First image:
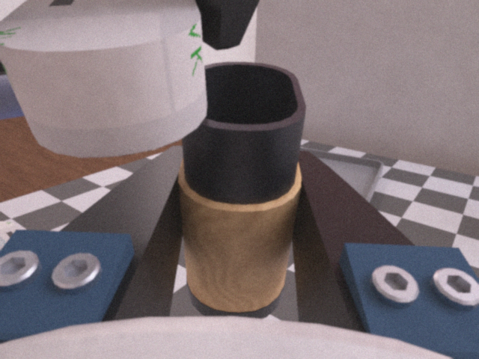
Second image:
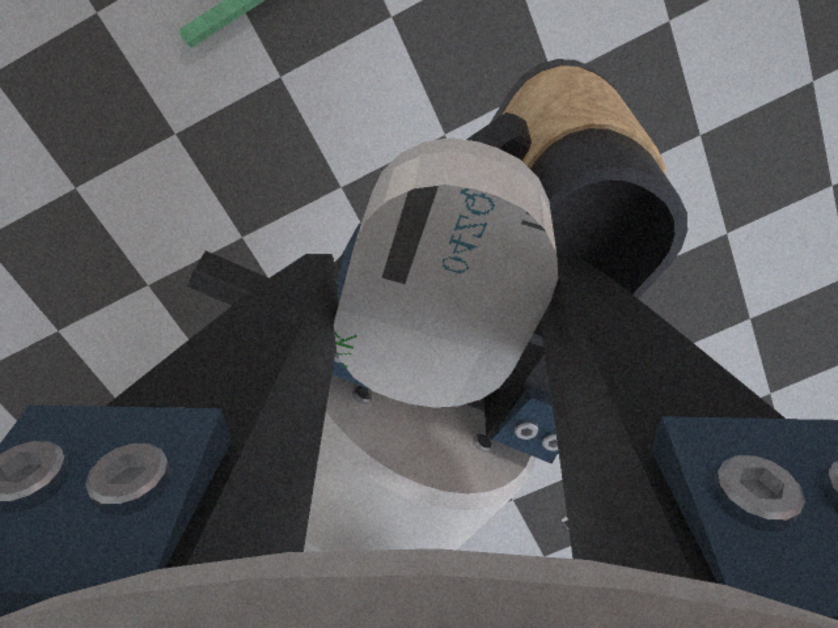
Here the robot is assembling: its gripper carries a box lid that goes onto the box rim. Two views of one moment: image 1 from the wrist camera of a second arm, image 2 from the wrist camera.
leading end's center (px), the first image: (126, 95)
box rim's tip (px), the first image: (243, 89)
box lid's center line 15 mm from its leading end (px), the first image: (108, 15)
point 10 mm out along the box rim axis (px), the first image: (245, 43)
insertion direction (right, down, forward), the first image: [-0.03, 0.81, 0.59]
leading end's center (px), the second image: (445, 255)
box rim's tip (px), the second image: (583, 266)
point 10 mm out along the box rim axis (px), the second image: (594, 298)
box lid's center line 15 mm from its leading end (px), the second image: (439, 307)
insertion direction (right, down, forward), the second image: [0.04, -0.60, 0.80]
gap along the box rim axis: 1 mm
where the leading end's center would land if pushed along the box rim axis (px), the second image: (445, 251)
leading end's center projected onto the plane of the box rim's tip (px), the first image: (127, 102)
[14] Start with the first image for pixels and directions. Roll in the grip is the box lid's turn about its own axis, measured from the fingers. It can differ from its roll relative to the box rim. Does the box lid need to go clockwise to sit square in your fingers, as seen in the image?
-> No
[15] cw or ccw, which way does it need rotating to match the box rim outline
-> cw
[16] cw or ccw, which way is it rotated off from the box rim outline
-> ccw
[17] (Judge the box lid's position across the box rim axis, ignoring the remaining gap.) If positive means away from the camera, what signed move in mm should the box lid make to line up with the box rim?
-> +6 mm
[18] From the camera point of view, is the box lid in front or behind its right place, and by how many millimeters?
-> In front, 6 mm
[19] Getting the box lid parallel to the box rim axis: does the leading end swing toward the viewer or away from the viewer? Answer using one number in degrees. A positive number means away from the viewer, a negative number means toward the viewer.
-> -3
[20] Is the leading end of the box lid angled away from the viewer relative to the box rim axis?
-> yes
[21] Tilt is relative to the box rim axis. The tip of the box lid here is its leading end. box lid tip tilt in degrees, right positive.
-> 3
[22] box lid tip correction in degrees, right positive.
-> -3
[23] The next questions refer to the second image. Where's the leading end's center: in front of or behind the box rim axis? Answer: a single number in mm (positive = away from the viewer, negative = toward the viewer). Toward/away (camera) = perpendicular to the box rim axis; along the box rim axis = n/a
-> -9
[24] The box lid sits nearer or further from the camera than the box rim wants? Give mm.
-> Nearer, 9 mm.
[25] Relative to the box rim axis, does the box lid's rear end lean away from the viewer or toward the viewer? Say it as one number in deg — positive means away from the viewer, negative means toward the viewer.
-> 1
